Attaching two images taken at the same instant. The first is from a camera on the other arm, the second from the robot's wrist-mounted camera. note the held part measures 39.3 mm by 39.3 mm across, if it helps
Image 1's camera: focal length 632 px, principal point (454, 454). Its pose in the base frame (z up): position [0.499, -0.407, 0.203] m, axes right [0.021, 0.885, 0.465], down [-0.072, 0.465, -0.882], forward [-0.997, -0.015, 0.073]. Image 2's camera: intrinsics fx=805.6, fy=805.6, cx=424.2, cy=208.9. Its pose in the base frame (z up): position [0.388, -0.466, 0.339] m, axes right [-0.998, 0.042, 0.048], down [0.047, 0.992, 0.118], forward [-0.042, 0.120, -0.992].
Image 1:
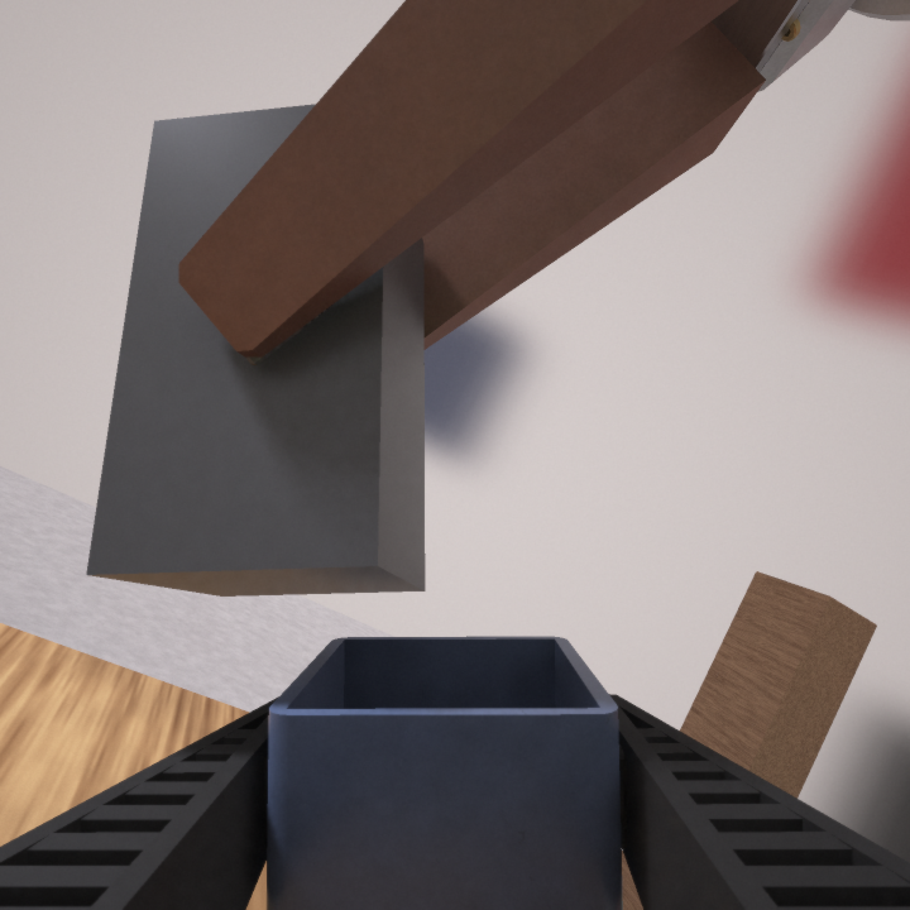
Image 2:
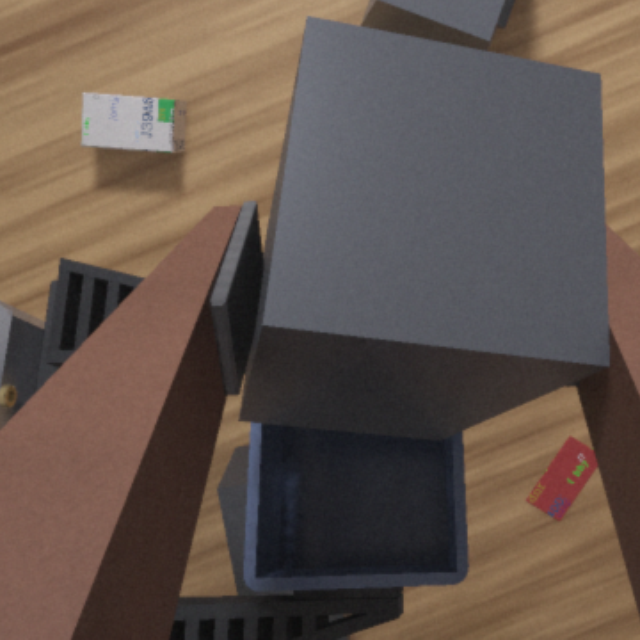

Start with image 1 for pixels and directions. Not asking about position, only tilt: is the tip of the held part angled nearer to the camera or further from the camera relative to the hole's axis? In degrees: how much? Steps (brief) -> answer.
If it were straight, the held part would be seen about 83° from end-on
It's seen about 95° from end-on
Its tail end leans 95 - 83 = 12° further from the camera, so its tip points nearer to the camera
So: nearer, 12°
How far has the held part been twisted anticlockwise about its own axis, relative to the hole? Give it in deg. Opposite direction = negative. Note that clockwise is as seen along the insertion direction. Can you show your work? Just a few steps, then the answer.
Across its tip, its midline runs from (166, 587) to (405, 581)
Matched to the hole, that would run from (160, 586) to (407, 582)
So it's rolled about 5° clockwise
So: -5
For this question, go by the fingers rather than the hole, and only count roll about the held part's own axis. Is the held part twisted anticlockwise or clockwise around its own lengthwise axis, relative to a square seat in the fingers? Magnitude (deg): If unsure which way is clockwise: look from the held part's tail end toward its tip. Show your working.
Across its tip, its midline runs from (166, 587) to (405, 581)
Square in the fingers, that would run from (160, 586) to (407, 582)
So it's rolled about 5° clockwise
So: clockwise, 5°
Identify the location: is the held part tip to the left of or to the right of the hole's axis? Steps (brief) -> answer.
Tip at (284, 584), hole at (446, 667)
Gap along the axis ≈ 13.0 mm
Pushed straight in, it lands at (282, 668)
Its miss has a component of 164.0 px to the left
Scale that way ≈ 6.41 px/mm
Offset = 164.0 / 6.41 = 25.6 mm
So: left
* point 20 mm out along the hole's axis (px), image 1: (446, 539)
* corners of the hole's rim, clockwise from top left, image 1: (344, 639), (554, 638), (600, 708), (286, 708)
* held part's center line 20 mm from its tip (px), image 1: (291, 463)
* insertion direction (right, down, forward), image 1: [0.01, 1.00, -0.07]
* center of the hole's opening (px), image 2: (356, 469)
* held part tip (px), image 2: (351, 331)
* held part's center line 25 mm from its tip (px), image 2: (374, 297)
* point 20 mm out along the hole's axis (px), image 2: (350, 462)
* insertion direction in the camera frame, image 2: [-0.02, 0.36, 0.93]
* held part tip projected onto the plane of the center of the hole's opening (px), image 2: (355, 344)
